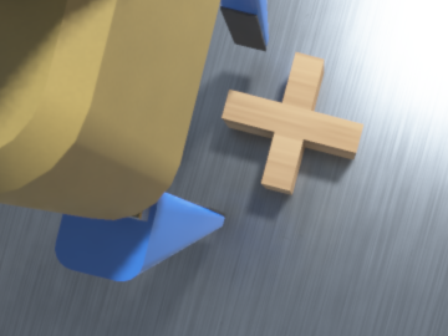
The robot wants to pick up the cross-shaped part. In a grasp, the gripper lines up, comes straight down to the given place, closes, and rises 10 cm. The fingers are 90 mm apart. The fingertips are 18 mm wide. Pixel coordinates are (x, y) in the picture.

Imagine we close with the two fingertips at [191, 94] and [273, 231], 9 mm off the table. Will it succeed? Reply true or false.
false
